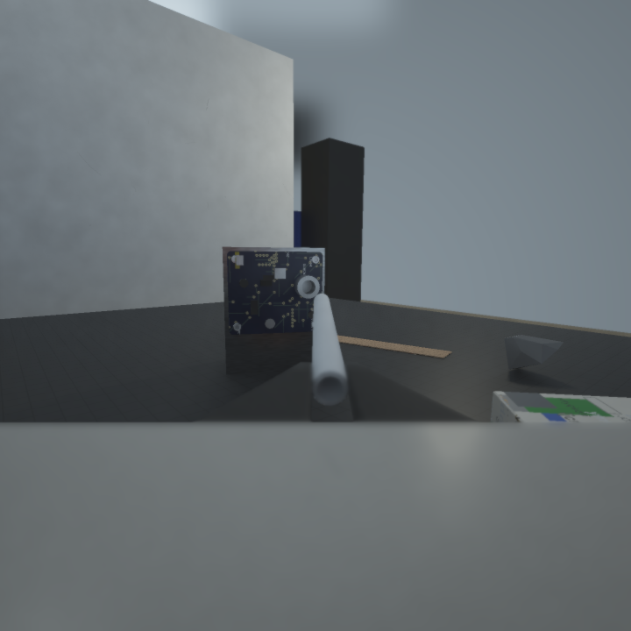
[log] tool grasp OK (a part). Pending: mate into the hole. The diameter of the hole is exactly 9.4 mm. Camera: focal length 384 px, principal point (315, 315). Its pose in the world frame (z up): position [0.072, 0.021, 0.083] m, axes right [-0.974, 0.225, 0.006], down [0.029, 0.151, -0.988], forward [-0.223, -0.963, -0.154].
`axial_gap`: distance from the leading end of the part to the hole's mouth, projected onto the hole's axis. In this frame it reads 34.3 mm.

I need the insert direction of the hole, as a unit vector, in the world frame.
[0.00, -1.00, 0.00]
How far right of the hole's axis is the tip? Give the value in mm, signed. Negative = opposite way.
0.4
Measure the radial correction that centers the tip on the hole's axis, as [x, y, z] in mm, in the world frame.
[0.5, 0.0, 5.5]
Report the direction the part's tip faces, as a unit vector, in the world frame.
[-0.22, -0.97, 0.04]
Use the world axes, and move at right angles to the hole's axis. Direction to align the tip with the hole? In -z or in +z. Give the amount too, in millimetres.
+z, 5.5 mm
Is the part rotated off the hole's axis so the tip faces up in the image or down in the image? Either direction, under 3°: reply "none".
none
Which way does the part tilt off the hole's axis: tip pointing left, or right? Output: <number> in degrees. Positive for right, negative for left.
13
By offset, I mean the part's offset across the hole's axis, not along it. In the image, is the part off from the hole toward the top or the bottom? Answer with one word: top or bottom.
bottom
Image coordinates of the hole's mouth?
(308, 287)
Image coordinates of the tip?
(321, 301)
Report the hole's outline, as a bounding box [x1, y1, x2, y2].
[301, 280, 315, 294]
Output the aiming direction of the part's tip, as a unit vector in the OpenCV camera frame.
[0.00, -0.19, 0.98]
